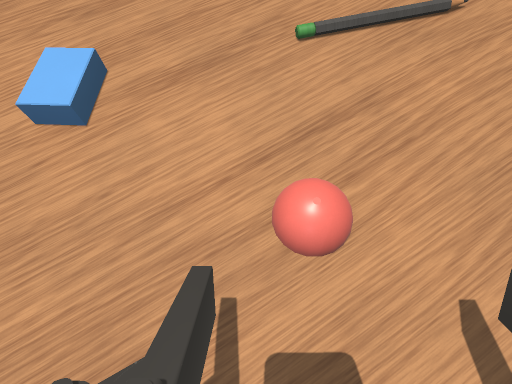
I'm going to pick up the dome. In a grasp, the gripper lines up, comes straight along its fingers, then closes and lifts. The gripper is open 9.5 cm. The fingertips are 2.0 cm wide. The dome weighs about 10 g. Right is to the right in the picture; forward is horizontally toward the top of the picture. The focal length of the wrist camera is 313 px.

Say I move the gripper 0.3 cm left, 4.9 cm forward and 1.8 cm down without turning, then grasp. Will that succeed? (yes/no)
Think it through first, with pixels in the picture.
Open fingertips: (219, 186) and (430, 185)
Their height above the table: 2.1 cm
Way in: clear.
The fingers overlap it by 0.7 cm from their tips.
They meet a corner or a slope.
That's too steep for friction to hold.
Answer: no

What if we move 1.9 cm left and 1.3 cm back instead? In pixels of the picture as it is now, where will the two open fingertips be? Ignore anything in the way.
(153, 333) and (457, 337)

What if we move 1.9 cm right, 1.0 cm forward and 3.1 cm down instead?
(270, 278) and (492, 280)
